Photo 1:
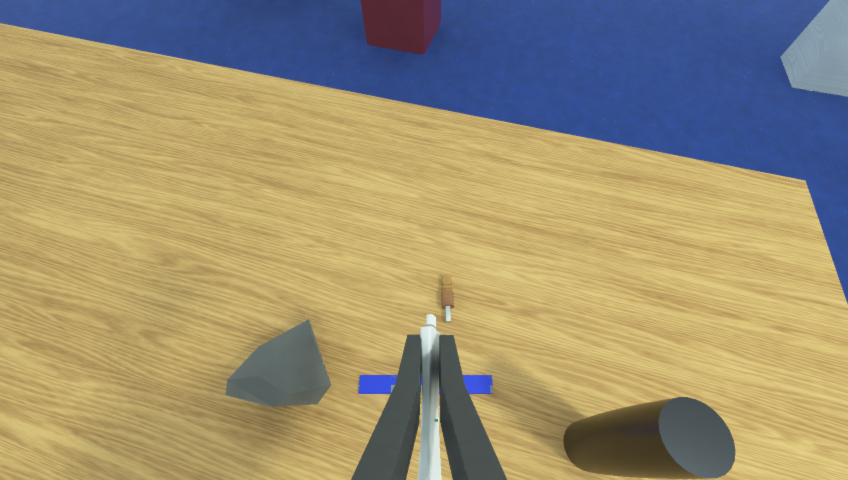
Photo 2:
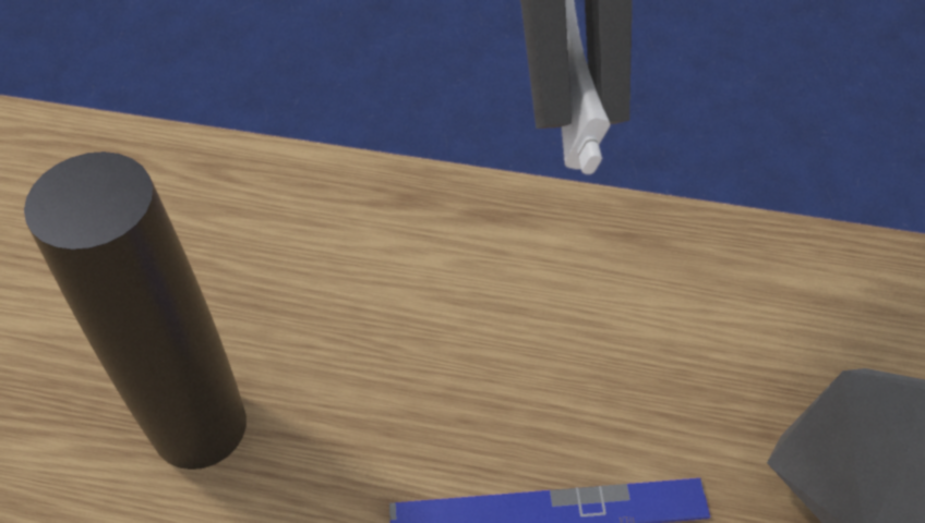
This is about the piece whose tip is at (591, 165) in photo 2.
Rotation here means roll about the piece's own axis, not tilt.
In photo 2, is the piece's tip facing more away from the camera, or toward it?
toward
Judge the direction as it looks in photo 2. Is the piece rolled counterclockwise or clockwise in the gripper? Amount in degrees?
19 degrees clockwise
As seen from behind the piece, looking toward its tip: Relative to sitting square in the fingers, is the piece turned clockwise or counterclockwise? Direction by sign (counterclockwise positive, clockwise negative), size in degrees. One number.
19
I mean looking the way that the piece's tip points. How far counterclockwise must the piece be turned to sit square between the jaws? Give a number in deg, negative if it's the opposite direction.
-19
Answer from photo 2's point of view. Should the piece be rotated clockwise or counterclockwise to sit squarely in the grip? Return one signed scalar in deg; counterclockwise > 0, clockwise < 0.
19
